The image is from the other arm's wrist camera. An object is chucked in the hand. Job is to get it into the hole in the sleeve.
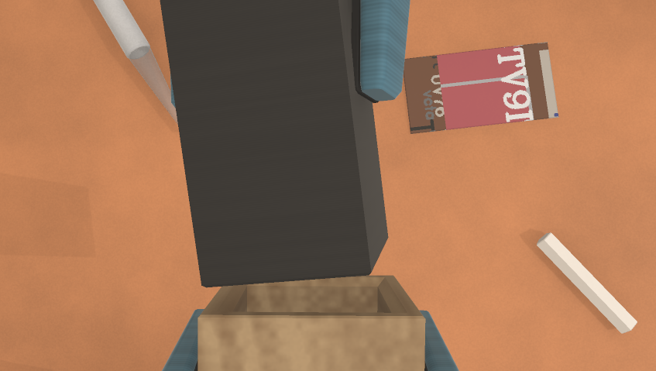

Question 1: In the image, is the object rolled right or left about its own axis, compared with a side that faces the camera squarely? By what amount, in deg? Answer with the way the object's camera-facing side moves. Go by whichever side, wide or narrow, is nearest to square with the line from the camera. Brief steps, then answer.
Across its tip, its midline runs from [234, 267] to [378, 255]
Square to the camera, that would run from [230, 272] to [377, 251]
So it's rolled about 15° left
=> left, 15°
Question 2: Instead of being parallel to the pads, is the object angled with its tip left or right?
right
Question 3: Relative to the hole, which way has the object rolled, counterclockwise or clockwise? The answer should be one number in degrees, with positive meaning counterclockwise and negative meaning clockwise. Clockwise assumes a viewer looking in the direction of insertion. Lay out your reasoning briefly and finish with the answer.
Across its tip, its midline runs from [234, 267] to [378, 255]
Matched to the hole, that would run from [230, 271] to [378, 252]
So it's rolled about 13° clockwise
=> -13
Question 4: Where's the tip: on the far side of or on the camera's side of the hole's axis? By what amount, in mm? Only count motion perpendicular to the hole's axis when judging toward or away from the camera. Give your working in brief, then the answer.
Tip at [304, 261], hole at [312, 292]
Gap along the axis ≈ 9.7 mm
Pushed straight in, it lands at [304, 313]
Its miss has a component of 20.9 px towards the camera
Scale that way ≈ 1.12 px/mm
Offset = 20.9 / 1.12 = 18.7 mm
=> camera's side, 18.7 mm
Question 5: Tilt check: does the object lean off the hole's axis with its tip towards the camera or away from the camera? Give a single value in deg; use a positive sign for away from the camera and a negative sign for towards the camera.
+3
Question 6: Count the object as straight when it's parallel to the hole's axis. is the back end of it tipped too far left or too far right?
left
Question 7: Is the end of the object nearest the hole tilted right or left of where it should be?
right
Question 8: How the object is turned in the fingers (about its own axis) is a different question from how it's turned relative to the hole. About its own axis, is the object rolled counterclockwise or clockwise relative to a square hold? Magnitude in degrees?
counterclockwise, 15°
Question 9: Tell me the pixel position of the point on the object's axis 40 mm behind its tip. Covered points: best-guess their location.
[276, 47]
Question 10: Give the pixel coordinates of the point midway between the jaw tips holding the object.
[279, 105]
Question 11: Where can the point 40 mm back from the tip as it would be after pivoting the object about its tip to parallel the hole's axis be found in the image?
[306, 47]
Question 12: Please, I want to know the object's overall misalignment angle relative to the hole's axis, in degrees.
8°
